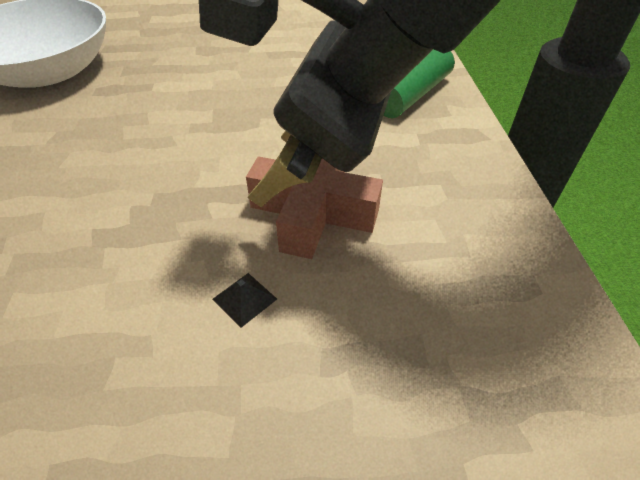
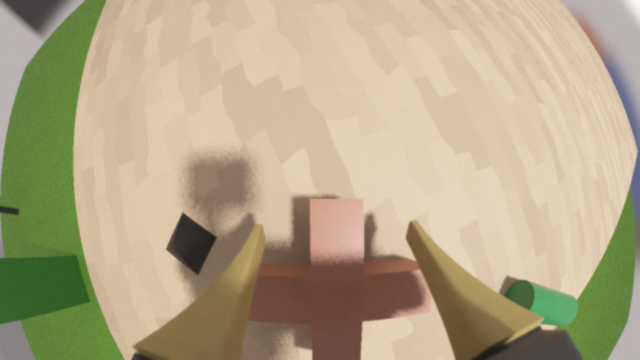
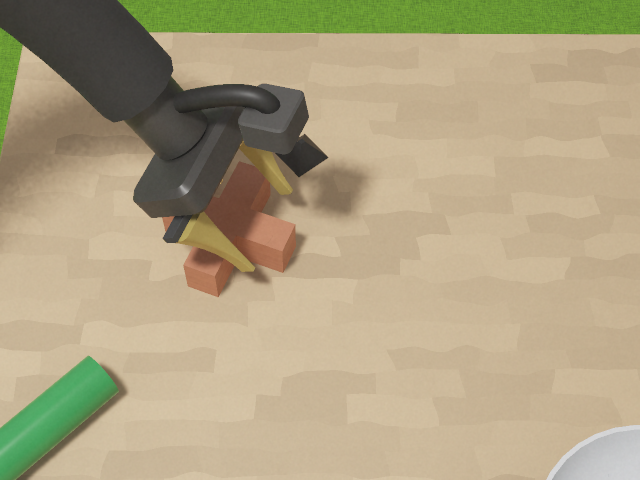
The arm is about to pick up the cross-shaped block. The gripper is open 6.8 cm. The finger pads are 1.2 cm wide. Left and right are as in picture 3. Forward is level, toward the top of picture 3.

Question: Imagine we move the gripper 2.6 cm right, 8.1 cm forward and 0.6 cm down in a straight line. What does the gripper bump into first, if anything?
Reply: The cross-shaped block
